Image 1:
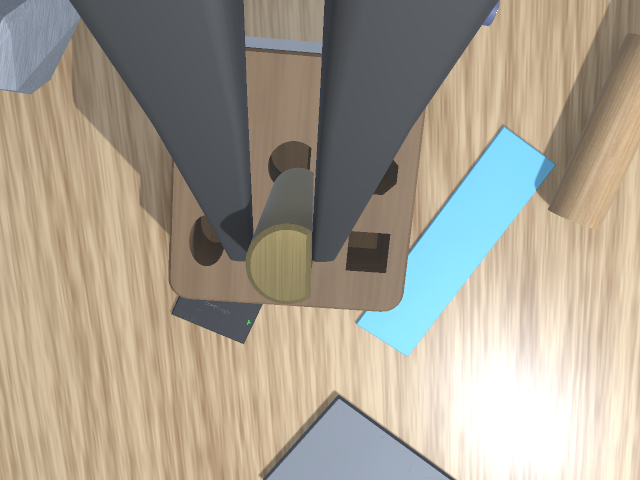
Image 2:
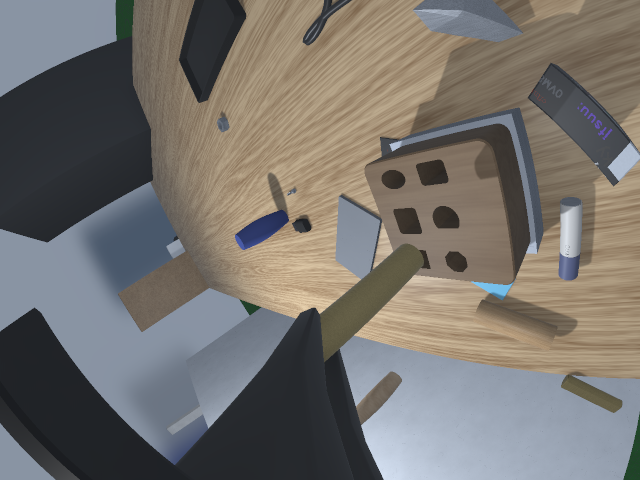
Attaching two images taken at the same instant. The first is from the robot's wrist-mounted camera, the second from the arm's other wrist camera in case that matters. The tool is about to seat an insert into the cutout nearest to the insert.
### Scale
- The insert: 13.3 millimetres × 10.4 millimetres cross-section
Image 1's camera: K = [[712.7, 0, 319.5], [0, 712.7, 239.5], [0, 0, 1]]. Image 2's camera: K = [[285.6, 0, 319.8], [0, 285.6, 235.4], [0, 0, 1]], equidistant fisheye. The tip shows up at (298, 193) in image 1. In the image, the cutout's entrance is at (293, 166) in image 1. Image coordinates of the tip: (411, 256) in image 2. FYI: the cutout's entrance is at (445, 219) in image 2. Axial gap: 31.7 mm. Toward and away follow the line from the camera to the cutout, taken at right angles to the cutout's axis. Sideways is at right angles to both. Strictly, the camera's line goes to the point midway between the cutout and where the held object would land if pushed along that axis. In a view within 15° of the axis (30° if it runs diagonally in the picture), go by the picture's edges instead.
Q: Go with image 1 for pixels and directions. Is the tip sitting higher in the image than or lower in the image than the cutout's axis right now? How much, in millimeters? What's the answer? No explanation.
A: 1.5 mm lower

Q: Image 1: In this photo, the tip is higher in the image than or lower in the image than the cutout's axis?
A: lower

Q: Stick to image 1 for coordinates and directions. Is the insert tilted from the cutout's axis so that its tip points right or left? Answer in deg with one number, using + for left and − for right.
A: -2

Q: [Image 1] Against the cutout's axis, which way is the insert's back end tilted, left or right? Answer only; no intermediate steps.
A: left

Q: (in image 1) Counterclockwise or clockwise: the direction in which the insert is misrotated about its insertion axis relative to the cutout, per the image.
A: counterclockwise

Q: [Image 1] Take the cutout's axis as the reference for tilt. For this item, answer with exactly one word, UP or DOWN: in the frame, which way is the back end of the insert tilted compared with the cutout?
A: UP

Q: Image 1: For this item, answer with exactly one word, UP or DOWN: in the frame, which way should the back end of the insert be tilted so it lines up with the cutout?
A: DOWN
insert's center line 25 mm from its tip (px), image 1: (295, 212)
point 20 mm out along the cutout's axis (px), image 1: (293, 179)
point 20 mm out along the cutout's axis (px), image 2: (426, 240)
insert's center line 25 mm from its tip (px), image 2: (375, 290)
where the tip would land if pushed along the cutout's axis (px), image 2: (444, 222)
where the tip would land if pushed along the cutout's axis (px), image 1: (298, 172)
